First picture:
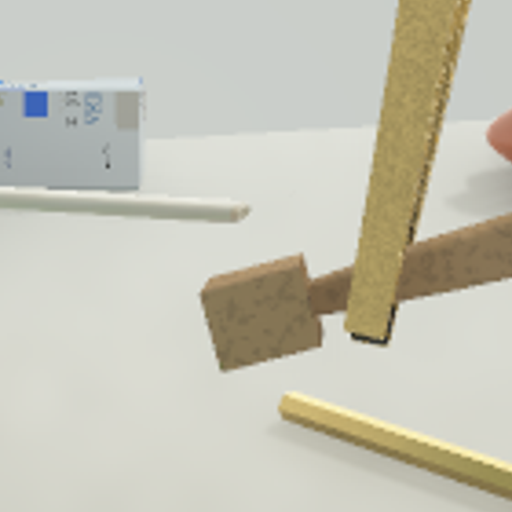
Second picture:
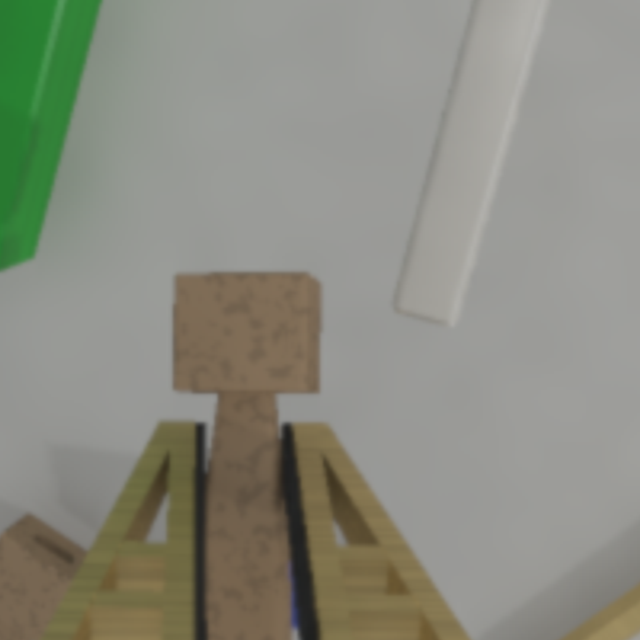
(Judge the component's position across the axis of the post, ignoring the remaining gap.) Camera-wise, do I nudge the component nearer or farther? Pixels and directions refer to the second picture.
nearer
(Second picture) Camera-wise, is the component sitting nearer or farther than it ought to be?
farther
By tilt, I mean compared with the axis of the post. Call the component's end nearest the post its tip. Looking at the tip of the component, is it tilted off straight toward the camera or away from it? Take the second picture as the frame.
Away
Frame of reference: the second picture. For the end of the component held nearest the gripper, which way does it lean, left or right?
right
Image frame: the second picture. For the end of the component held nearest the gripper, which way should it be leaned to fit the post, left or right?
left
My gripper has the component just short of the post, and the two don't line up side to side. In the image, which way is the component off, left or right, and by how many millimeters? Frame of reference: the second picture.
Left, 17 mm
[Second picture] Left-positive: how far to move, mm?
-17 mm
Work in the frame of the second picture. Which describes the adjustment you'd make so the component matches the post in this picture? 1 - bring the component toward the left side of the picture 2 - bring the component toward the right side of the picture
2
